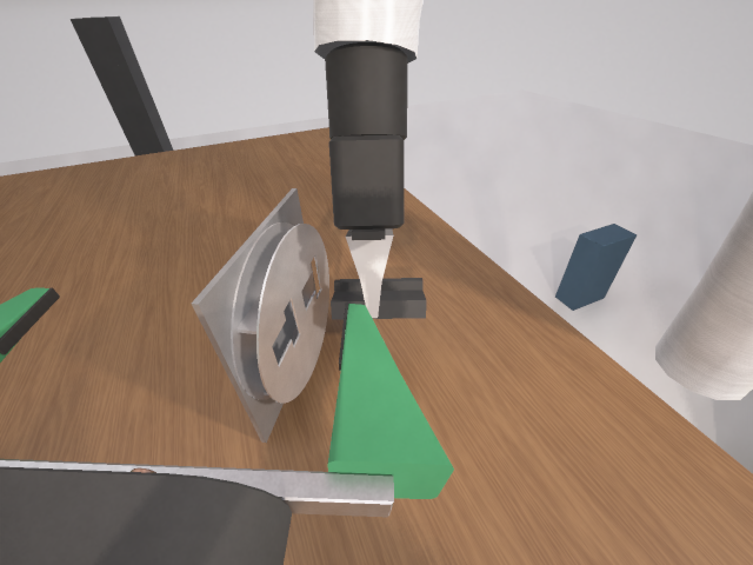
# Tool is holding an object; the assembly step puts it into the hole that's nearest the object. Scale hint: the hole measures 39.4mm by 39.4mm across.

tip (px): [333, 303]
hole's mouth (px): [311, 286]
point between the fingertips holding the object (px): [373, 309]
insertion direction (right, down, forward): [-0.98, -0.09, 0.16]
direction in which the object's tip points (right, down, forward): [-1.00, 0.02, 0.02]
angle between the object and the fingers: 90°
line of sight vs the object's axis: 82°
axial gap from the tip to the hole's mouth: 18.5 mm
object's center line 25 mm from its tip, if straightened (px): [360, 306]
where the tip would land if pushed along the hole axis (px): [314, 301]
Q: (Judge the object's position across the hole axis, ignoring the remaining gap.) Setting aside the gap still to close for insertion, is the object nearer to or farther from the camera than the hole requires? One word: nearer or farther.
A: farther
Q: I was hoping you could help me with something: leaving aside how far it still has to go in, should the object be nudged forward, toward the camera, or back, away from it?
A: forward
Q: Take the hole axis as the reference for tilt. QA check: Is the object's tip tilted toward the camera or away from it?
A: The tip is tilted 8° toward the camera.
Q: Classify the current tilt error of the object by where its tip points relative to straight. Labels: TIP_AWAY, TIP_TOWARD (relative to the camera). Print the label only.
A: TIP_TOWARD
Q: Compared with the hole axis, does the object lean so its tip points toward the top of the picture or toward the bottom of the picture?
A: down
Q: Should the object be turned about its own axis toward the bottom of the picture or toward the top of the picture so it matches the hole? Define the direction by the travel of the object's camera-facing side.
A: down
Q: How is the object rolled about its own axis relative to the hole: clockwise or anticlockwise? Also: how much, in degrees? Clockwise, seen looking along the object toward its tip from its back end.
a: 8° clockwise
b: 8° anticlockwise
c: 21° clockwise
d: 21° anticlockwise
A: c
